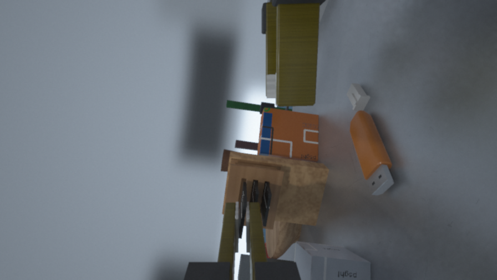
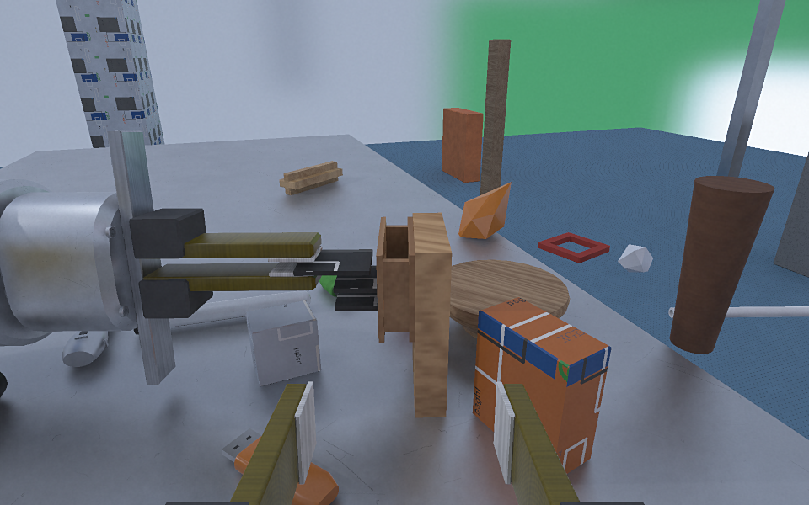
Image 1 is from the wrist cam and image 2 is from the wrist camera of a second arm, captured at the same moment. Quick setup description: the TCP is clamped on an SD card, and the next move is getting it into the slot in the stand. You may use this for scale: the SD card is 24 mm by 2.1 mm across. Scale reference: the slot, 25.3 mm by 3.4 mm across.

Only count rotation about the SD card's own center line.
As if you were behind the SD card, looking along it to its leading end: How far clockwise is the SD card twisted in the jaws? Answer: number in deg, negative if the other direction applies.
+7.9
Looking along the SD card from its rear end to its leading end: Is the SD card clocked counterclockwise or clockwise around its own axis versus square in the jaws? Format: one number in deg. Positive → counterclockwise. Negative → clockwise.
-7.9
